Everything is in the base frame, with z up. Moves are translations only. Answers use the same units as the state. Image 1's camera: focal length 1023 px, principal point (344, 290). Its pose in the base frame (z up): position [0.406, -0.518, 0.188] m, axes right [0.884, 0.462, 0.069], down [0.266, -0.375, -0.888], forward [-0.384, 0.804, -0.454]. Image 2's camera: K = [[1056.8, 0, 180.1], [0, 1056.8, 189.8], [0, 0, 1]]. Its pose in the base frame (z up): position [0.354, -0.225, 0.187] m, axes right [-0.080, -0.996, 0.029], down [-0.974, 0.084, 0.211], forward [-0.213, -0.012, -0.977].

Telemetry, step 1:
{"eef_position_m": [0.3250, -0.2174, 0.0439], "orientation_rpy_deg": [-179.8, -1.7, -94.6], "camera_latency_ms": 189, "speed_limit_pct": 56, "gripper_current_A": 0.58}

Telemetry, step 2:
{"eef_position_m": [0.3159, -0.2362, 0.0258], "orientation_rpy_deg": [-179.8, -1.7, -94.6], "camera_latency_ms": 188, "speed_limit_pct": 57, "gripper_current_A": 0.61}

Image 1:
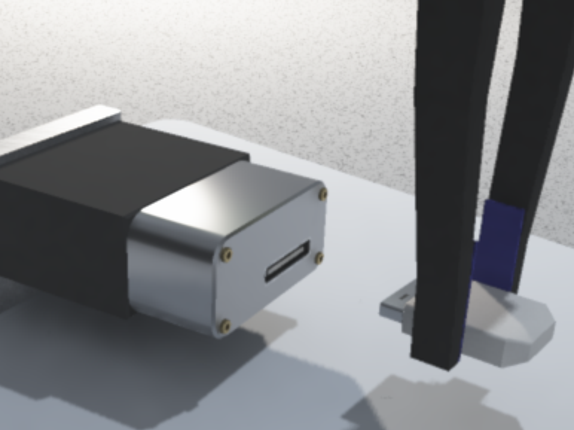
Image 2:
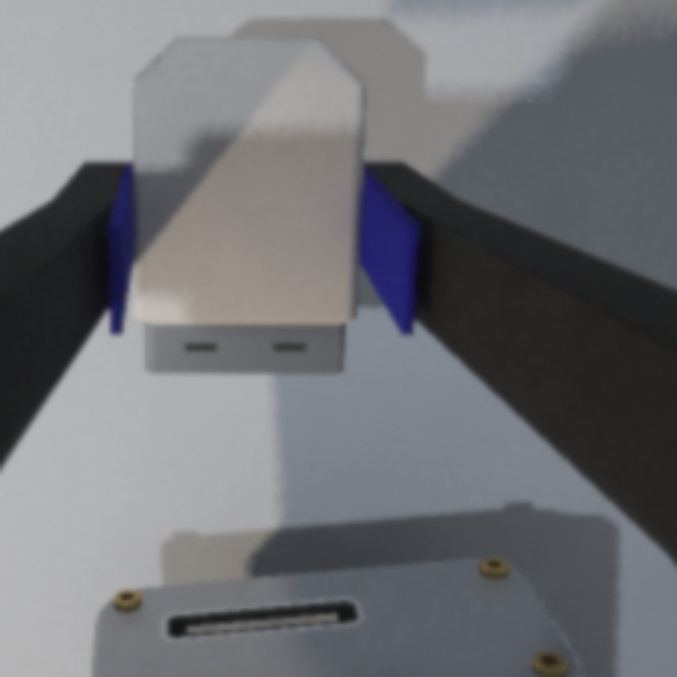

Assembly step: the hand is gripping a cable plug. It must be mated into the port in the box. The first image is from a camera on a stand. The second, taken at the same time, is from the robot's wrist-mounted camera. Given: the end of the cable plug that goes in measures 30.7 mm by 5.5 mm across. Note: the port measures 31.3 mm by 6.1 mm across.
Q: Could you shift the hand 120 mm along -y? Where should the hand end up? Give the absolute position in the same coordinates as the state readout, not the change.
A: [0.3159, -0.3562, 0.0258]
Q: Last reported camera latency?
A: 188 ms
